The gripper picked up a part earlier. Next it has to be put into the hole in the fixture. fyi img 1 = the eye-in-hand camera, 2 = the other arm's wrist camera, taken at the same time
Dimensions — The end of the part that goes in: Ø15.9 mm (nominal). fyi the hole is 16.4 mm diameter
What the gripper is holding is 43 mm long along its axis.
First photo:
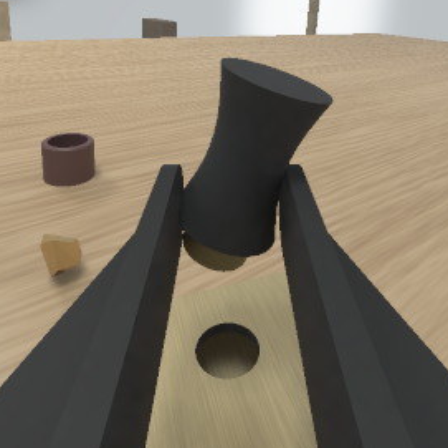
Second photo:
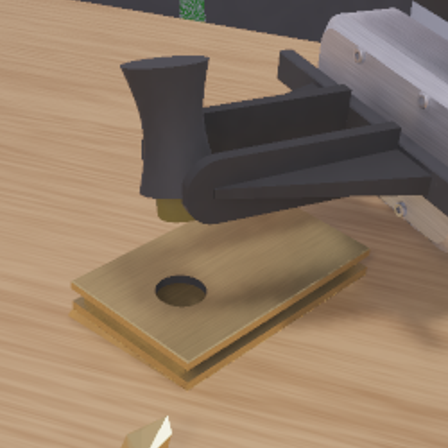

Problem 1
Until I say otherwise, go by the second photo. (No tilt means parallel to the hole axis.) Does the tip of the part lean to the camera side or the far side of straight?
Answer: It leans to the camera side, by 18°.
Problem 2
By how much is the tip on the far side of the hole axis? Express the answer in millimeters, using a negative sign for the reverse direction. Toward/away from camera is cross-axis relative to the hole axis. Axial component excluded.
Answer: -2.3
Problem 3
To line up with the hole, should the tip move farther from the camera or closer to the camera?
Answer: Farther
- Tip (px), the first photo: (214, 247)
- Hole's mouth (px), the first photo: (227, 348)
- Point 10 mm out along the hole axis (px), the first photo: (226, 316)
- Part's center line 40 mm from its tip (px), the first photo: (272, 90)
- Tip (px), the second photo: (185, 215)
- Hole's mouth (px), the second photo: (181, 290)
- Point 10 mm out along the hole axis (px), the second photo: (181, 264)
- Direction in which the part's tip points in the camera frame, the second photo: [0.07, 0.89, 0.45]
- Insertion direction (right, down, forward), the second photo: [-0.11, 0.72, 0.69]
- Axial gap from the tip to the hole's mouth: 29.6 mm
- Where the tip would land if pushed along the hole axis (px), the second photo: (184, 295)
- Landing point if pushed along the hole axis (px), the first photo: (217, 348)
